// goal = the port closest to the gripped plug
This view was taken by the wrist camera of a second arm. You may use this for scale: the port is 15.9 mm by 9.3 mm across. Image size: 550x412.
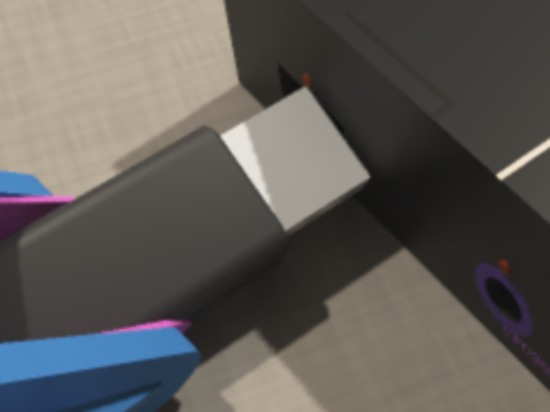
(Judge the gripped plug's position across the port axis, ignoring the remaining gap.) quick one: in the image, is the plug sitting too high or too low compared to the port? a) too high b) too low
b
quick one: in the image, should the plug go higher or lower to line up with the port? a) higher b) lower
a
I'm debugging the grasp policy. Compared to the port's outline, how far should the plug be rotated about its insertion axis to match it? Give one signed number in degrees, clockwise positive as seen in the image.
-25.4°
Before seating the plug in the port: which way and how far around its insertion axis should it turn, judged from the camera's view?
counterclockwise 25.4°
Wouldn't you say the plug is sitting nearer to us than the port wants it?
Yes
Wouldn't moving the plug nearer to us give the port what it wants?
No
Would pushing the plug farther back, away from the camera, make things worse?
No
